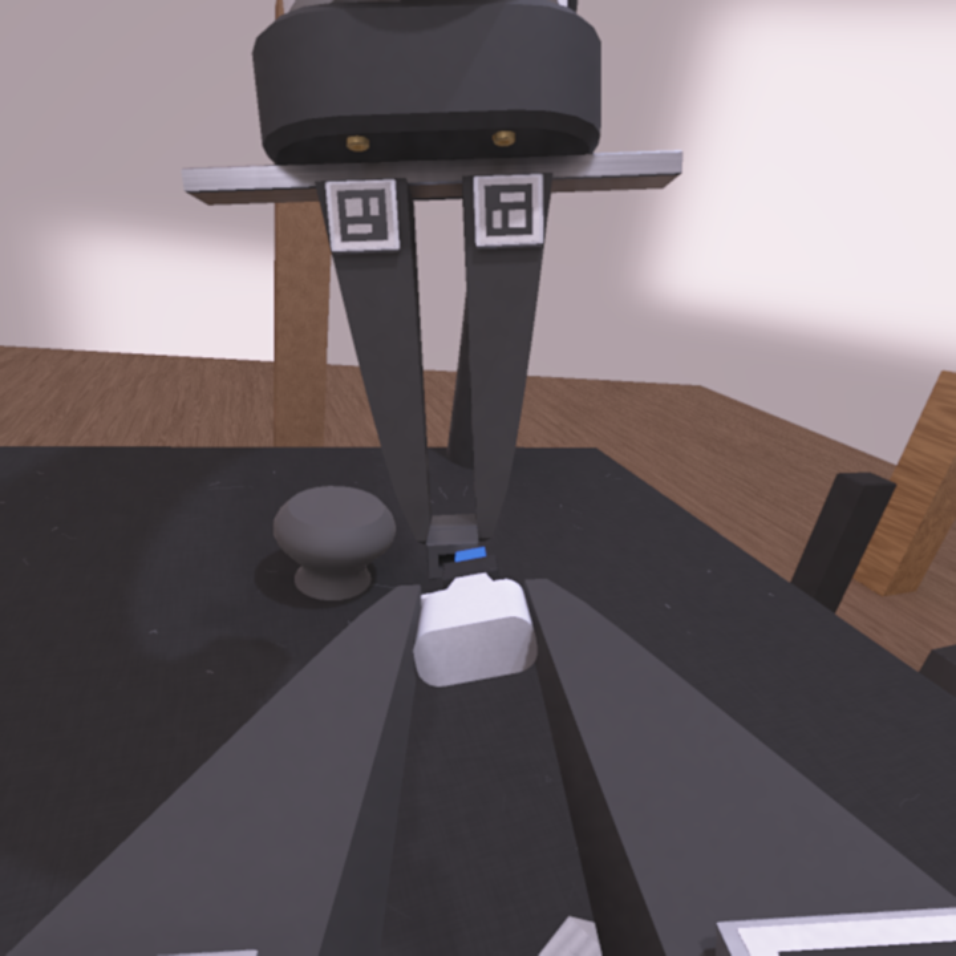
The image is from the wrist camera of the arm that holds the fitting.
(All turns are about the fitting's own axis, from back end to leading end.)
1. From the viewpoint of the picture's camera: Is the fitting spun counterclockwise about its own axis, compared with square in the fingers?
yes
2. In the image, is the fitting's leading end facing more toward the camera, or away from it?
away
